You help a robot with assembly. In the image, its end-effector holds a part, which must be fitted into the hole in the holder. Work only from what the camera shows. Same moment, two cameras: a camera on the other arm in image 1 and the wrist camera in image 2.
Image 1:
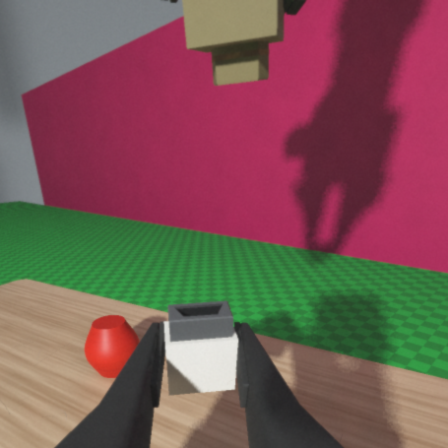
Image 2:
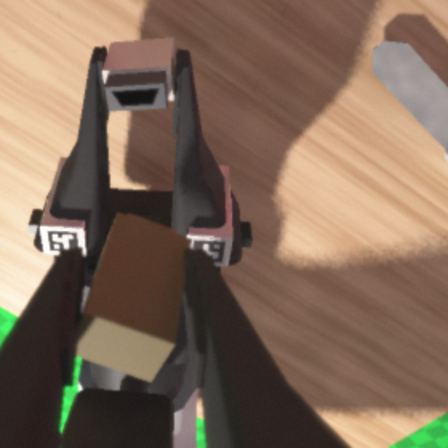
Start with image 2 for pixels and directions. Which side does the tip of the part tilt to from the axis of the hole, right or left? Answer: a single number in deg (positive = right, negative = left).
+6
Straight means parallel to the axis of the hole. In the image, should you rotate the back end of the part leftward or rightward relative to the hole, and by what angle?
Rightward, 6°
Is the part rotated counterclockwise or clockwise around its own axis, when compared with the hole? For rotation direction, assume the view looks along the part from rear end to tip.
clockwise
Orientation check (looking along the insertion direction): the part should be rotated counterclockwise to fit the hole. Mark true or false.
True
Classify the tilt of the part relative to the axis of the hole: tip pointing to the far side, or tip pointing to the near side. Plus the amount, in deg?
1 degree to the near side
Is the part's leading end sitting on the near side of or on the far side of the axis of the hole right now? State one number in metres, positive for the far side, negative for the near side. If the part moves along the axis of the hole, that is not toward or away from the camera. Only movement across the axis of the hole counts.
-0.0011
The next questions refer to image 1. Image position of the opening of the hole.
(199, 310)
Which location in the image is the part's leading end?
(238, 82)
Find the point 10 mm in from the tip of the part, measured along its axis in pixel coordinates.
(236, 24)
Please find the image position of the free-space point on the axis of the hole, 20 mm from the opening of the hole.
(199, 250)
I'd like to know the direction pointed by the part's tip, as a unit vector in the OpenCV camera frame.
[0.10, 0.85, 0.52]
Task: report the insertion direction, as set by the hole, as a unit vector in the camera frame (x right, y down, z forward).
[0.00, 0.86, 0.52]
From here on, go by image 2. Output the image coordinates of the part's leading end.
(150, 226)
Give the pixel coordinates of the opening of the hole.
(136, 97)
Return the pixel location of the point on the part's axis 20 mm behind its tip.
(133, 291)
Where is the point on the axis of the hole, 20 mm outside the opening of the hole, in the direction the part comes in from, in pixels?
(129, 132)
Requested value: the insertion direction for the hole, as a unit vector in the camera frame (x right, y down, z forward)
[0.10, -0.65, 0.75]
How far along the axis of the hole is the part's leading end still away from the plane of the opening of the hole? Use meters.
0.0593 m
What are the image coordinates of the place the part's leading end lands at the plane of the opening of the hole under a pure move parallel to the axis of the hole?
(163, 98)
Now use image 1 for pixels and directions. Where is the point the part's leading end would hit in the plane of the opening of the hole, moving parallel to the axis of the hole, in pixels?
(228, 309)
